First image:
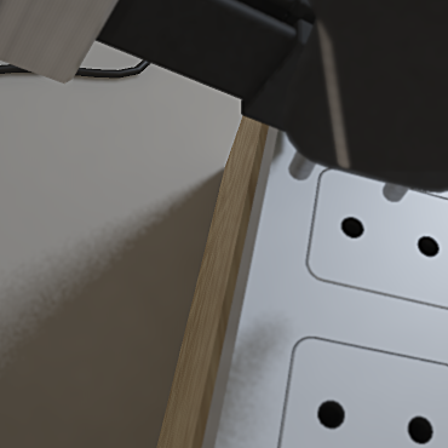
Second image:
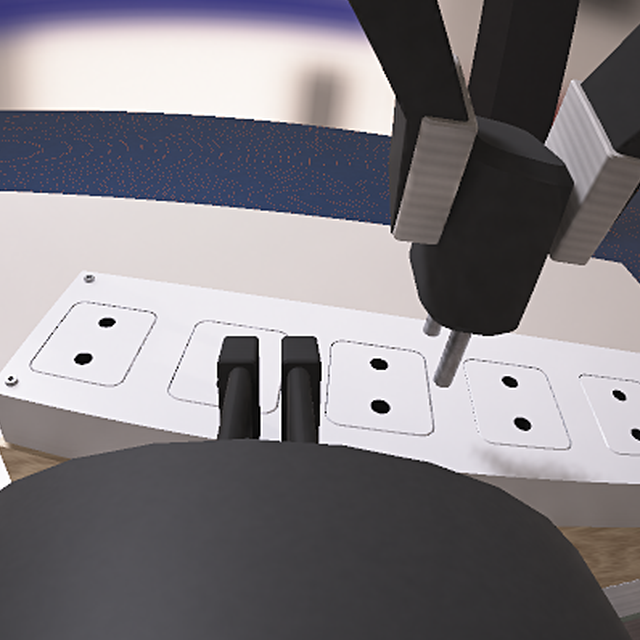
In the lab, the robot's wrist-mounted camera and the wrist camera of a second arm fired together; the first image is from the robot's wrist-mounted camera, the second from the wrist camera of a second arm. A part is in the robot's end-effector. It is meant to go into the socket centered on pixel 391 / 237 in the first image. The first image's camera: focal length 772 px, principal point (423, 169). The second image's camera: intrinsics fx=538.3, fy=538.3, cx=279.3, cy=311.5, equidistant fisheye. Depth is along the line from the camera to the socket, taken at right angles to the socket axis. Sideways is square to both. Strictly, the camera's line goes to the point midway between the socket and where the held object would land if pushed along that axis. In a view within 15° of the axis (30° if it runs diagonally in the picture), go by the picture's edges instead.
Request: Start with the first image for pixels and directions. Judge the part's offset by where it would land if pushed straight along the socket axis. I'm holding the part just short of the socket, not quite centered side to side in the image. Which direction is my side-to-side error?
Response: Leftward.
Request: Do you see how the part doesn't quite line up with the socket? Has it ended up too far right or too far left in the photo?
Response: It's ended up too far left.
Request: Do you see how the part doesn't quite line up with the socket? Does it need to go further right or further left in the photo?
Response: It needs to go further right.
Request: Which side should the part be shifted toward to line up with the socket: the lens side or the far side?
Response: the far side
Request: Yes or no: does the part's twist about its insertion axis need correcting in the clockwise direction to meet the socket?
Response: Yes
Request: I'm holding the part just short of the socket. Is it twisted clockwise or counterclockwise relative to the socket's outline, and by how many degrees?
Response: Counterclockwise, 2 degrees.
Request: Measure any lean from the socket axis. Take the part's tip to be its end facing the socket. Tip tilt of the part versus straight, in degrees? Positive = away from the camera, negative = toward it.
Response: +2°
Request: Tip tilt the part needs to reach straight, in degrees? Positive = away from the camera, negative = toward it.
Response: -2°
